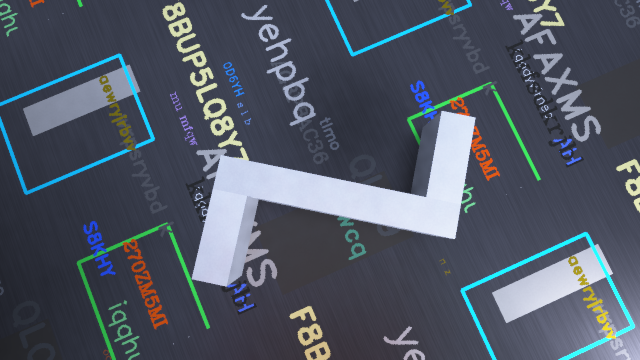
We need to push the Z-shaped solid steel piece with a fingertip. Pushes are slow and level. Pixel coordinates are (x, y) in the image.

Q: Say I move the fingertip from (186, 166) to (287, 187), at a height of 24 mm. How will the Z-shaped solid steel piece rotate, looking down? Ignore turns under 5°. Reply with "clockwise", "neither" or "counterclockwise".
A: neither
